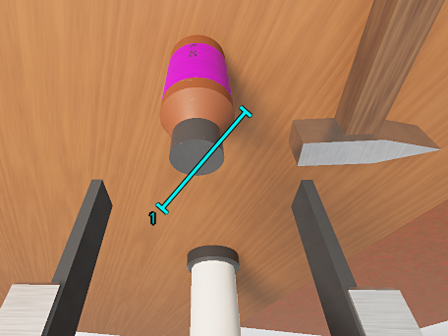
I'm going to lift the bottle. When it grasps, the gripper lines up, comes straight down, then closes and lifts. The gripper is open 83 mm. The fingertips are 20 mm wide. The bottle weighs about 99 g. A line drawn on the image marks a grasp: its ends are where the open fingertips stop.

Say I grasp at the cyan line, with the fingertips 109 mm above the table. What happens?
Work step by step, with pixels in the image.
Open fingertips: [162, 208] and [245, 111]
Way in: clear.
Between the pads: nothing. They close 6 mm short of it.
Answer: The fingers miss it, and close on air.
